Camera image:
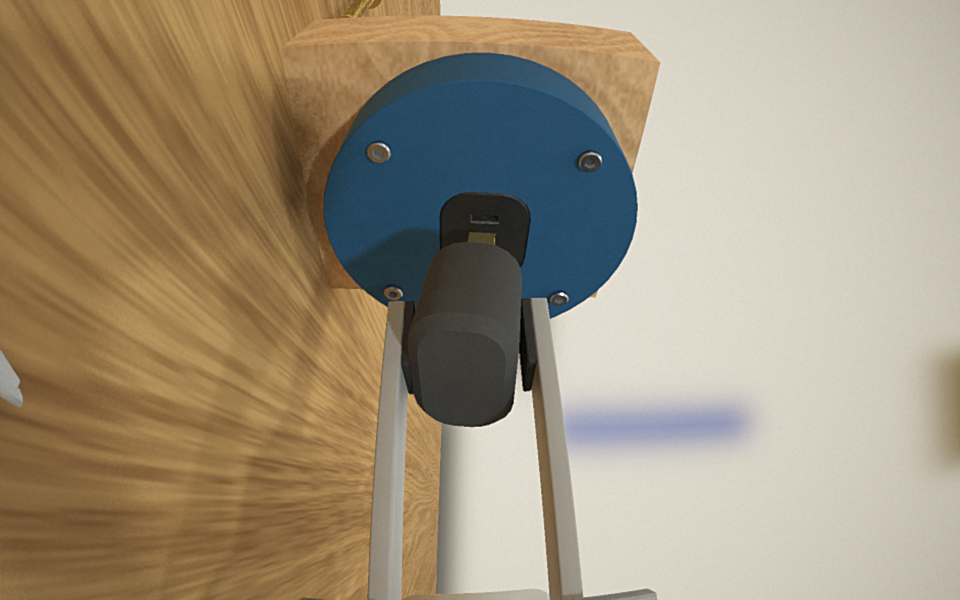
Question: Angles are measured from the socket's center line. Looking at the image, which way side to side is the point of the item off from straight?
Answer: Right
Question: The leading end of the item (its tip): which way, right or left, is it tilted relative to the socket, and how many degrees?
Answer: Right, 5°
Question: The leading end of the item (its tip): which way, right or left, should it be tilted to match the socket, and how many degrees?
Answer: Left, 5°
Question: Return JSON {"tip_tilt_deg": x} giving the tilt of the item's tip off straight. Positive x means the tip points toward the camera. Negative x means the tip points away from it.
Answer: {"tip_tilt_deg": -9}
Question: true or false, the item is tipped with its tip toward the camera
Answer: false
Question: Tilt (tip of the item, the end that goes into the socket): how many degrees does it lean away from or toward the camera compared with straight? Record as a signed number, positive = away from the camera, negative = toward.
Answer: 9°
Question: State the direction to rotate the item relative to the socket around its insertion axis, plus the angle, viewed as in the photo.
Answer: clockwise, 3°
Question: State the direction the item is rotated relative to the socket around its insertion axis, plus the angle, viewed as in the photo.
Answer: counterclockwise, 3°
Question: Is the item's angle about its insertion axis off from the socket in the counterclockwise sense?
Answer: Yes.
